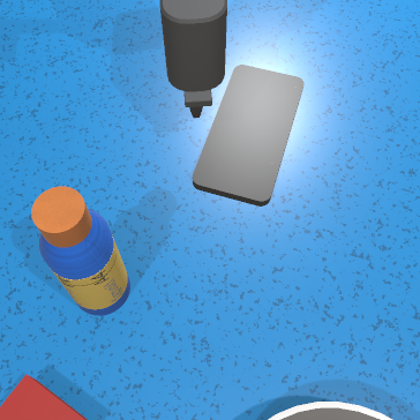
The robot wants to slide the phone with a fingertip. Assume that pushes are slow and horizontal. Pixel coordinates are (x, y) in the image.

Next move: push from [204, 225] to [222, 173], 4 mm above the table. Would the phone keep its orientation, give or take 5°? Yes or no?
Yes
